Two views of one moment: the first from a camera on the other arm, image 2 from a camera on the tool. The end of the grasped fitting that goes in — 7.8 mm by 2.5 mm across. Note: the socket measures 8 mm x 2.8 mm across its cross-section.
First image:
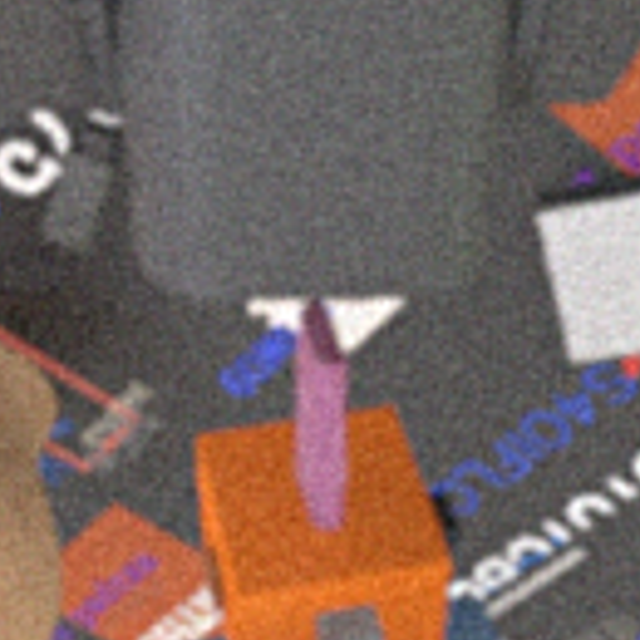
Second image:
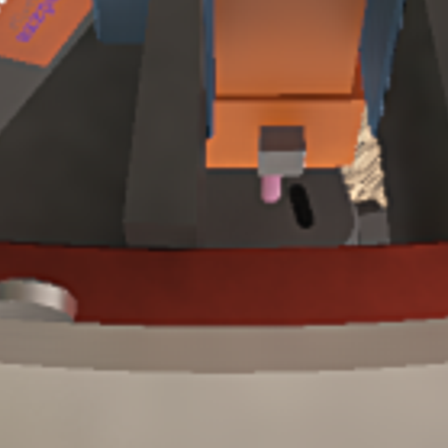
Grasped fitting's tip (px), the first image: (322, 334)
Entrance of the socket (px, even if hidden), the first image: (250, 224)
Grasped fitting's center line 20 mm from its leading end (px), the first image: (319, 515)
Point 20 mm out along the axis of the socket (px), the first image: (256, 428)
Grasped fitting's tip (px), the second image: (269, 179)
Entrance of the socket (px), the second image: (301, 205)
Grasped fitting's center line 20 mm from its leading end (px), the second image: (276, 93)
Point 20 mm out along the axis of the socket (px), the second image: (310, 129)
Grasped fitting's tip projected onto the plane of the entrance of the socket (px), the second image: (267, 214)
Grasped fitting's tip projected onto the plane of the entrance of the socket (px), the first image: (324, 226)
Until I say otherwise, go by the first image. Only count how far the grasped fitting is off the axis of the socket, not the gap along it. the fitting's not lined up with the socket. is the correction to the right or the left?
to the left
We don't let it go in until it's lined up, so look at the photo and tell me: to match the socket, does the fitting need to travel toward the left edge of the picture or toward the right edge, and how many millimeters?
Toward the left edge, 5.2 mm
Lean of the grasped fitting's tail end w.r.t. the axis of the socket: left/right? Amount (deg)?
0°
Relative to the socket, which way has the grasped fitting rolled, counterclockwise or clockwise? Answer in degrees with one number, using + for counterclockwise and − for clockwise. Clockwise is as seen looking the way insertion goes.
-11
